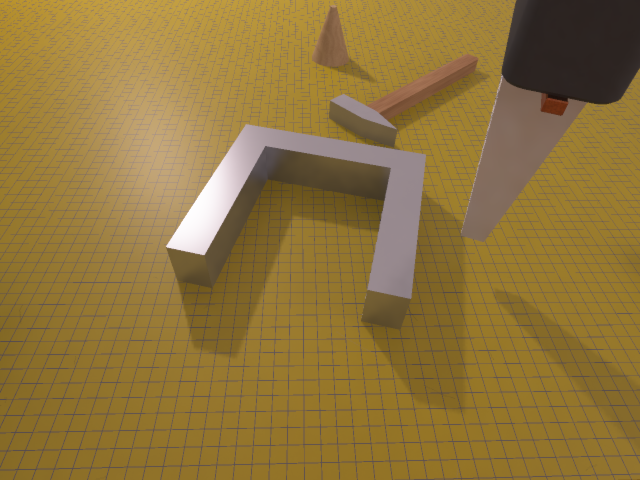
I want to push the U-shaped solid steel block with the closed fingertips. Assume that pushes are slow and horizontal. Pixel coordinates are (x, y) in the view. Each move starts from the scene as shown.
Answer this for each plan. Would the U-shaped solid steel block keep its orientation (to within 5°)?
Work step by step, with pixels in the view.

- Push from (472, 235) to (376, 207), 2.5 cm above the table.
Center of mass: (316, 198)
Looking along the push, its line passes 0.1 cm right of the center of mass.
That leaves almost no lever to turn it.
Answer: Yes

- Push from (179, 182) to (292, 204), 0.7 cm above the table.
Center of mass: (316, 198)
The line of the push goes through the center of mass.
That leaves almost no lever to turn it.
Answer: Yes

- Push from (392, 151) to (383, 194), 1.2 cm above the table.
Center of mass: (316, 198)
Looking along the push, its line passes 5.0 cm left of the center of mass.
Pushing on the left turns it clockwise.
Answer: No

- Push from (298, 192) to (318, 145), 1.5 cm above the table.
Center of mass: (316, 198)
Looking along the push, its line passes 1.6 cm left of the center of mass.
Pushing on the left turns it clockwise.
Answer: No

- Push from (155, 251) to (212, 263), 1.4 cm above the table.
Center of mass: (316, 198)
Looking along the push, its line passes 7.9 cm right of the center of mass.
Pushing on the right turns it counterclockwise.
Answer: No
